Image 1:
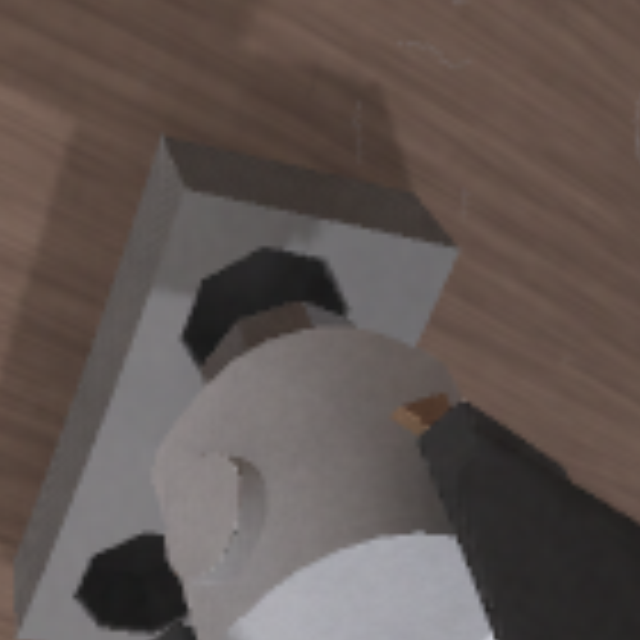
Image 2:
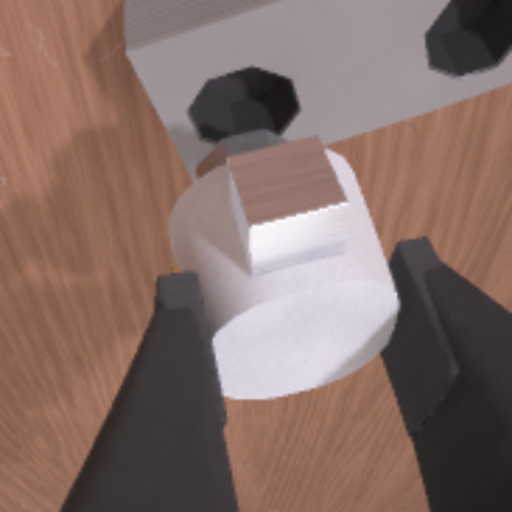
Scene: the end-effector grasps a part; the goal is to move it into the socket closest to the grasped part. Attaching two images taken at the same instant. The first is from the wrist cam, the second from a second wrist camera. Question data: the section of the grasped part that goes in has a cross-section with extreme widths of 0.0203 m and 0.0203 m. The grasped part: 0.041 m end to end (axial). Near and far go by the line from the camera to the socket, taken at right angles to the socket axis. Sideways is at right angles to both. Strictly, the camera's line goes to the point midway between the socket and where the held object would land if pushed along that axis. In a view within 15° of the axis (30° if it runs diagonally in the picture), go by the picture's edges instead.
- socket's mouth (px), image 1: (266, 324)
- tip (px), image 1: (280, 363)
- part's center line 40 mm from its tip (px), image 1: (365, 624)
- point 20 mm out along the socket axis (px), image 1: (303, 409)
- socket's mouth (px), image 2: (244, 111)
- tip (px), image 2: (246, 169)
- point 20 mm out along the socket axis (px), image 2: (257, 187)
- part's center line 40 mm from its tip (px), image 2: (301, 339)
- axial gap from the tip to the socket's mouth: 13 mm
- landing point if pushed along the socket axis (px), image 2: (238, 120)
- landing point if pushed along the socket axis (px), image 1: (257, 309)

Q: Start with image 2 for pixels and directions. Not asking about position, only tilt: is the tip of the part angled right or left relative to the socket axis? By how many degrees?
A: left, 8°

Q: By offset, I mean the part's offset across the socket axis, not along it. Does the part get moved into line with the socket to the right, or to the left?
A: right

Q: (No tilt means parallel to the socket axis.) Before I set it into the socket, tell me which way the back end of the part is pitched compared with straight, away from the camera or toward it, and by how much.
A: Toward the camera by 4°

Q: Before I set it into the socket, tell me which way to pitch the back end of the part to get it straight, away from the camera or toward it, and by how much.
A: Away from the camera by 4°

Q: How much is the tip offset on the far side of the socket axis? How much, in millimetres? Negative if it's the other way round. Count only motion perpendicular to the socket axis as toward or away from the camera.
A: 2
